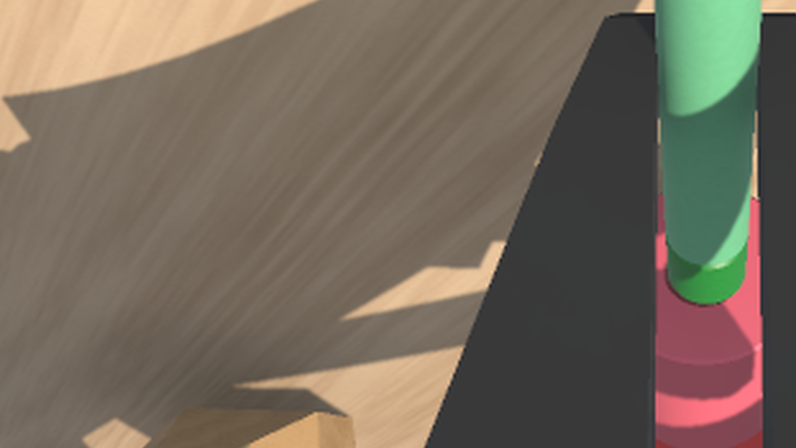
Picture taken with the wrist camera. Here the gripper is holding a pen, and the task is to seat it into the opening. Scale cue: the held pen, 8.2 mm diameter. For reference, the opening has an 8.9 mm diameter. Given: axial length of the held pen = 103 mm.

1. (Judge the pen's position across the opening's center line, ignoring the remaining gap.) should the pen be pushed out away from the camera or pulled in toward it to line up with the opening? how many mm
pushed out away from the camera, 3.8 mm
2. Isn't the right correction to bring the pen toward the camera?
No
